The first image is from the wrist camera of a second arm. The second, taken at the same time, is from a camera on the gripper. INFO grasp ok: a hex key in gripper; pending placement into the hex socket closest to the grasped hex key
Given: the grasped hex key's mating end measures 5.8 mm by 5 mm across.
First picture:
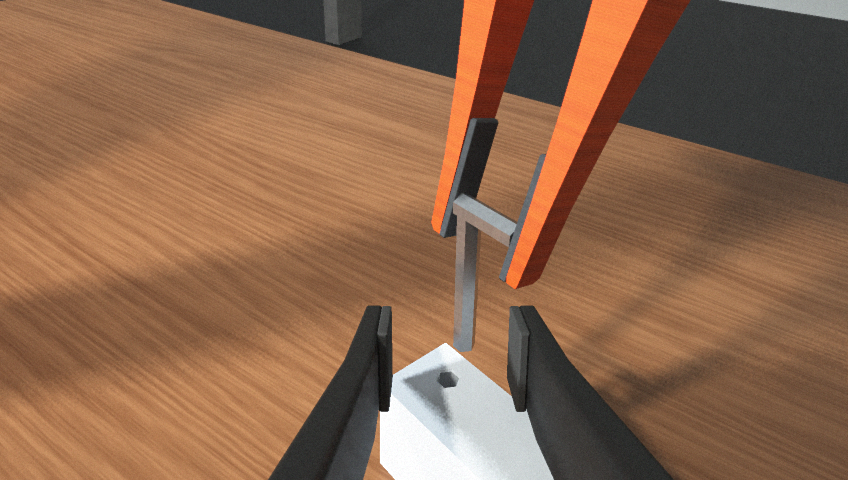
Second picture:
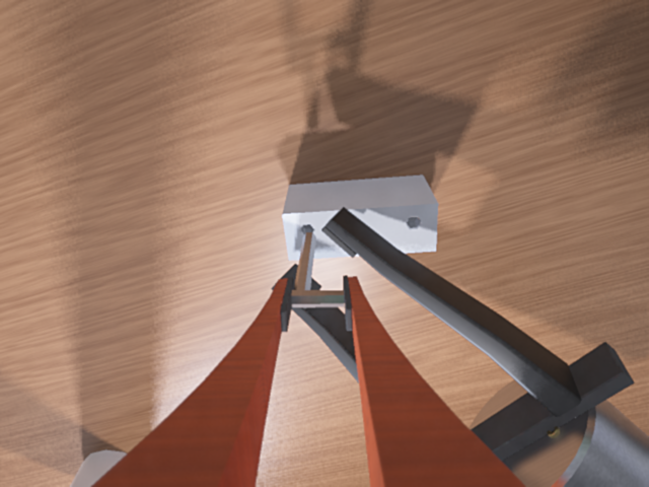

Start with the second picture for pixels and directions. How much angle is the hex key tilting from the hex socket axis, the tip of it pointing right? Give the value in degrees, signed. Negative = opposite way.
+2

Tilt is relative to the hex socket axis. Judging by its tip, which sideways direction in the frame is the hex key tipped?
Right

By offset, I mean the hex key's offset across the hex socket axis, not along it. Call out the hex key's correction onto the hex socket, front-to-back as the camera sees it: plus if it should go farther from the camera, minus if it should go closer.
+3 mm

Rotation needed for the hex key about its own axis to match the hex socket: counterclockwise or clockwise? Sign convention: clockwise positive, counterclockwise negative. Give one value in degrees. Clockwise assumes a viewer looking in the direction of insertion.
-2

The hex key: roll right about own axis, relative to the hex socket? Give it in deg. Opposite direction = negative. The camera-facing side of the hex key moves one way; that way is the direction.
+2

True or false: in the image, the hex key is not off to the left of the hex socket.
True

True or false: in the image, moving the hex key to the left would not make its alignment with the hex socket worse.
True

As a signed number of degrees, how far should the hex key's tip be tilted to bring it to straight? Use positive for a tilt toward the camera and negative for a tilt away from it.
-2°

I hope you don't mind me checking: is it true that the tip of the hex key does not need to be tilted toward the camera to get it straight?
Yes
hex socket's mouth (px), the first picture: (448, 378)
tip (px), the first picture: (463, 345)
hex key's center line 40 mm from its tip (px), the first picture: (469, 216)
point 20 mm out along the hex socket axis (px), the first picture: (453, 324)
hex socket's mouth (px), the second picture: (307, 230)
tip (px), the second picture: (309, 236)
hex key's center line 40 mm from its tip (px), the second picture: (301, 295)
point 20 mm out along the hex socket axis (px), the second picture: (305, 252)
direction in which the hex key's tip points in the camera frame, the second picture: [0.04, -0.52, 0.85]
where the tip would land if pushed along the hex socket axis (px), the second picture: (310, 224)
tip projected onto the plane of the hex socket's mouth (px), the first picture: (460, 377)

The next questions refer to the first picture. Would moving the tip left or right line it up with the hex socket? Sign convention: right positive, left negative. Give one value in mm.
-3

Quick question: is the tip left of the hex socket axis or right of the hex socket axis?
right

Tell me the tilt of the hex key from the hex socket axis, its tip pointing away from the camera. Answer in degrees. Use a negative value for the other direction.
0
